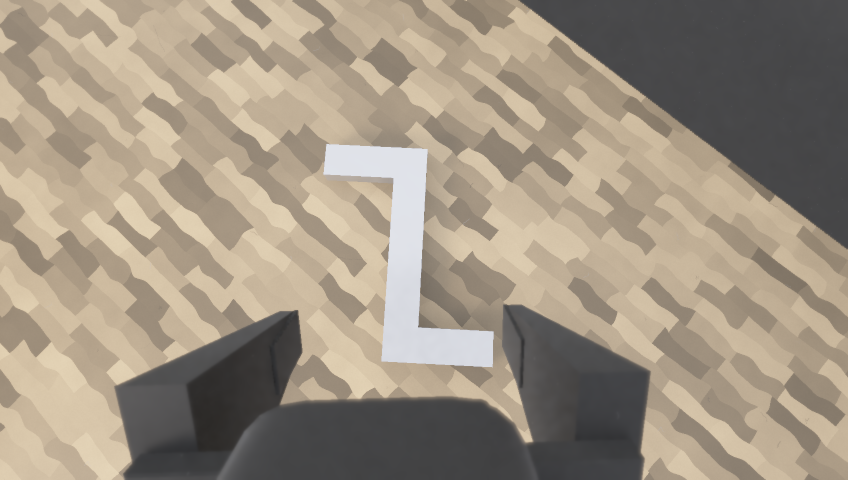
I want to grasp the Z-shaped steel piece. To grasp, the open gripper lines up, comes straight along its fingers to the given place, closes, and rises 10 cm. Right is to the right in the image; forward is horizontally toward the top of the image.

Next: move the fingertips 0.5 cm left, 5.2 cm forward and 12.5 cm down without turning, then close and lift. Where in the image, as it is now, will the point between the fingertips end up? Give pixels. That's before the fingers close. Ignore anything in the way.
(405, 244)

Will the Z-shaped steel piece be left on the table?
No.

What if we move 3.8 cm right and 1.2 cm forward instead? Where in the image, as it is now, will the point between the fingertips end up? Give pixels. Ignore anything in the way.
(509, 294)

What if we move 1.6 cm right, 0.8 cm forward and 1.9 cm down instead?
(444, 308)
